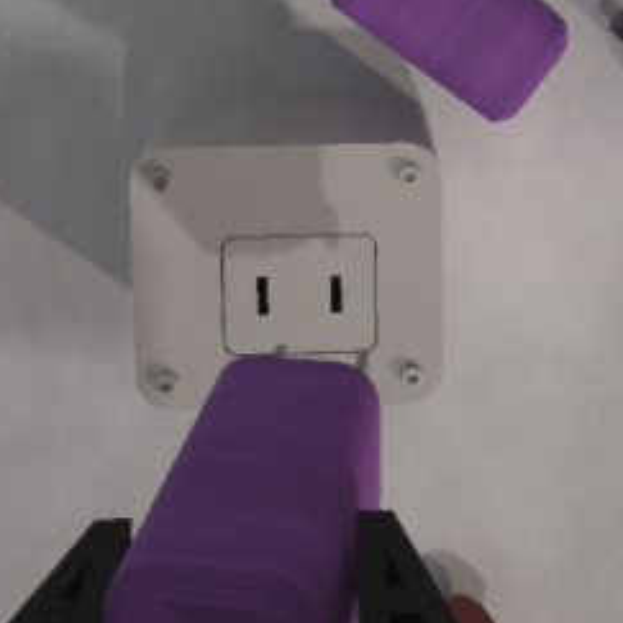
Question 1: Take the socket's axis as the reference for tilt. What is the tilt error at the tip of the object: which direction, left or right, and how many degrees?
Right, 10°

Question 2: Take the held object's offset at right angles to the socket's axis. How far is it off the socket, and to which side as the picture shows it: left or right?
4.7 mm to the right

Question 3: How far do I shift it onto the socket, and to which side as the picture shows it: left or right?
4.7 mm to the left
